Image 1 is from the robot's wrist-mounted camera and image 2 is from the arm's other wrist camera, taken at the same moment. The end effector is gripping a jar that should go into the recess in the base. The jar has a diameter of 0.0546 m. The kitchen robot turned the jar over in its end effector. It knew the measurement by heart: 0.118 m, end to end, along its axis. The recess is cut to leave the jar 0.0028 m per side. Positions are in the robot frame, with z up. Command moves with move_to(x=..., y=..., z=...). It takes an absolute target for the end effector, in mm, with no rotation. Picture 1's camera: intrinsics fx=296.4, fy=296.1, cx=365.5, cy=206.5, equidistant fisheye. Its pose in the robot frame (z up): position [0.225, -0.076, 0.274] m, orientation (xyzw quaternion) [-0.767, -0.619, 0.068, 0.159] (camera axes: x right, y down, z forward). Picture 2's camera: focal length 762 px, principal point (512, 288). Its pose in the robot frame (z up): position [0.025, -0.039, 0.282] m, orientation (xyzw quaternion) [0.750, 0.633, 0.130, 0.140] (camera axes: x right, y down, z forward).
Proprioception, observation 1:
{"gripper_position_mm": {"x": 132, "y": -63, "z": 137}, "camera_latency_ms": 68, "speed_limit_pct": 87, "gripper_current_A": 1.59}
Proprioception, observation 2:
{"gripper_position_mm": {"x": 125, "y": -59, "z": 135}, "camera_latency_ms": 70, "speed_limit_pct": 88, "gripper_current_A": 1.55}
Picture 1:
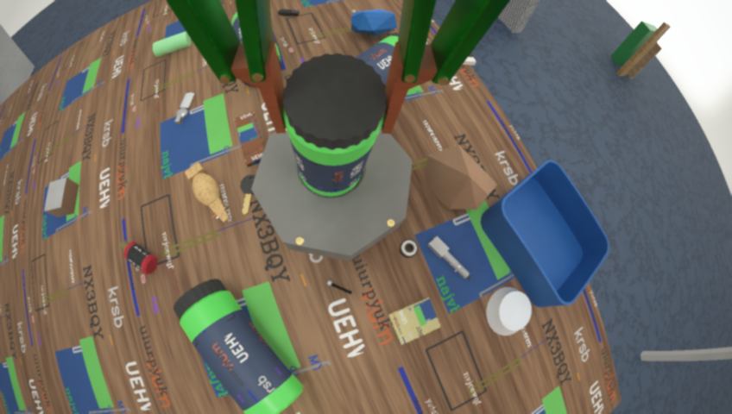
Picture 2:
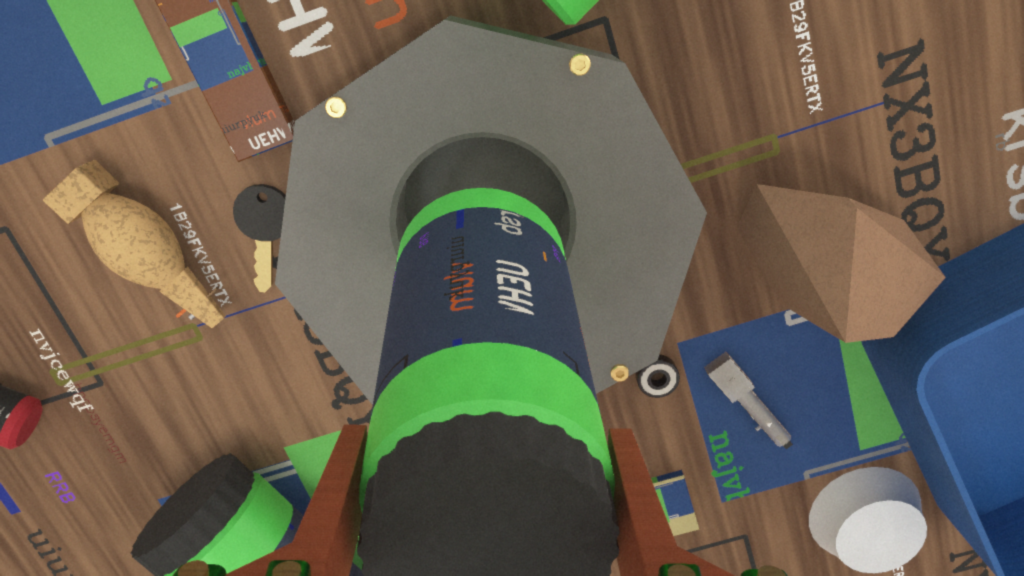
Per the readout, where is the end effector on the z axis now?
135

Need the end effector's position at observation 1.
{"x": 132, "y": -63, "z": 137}
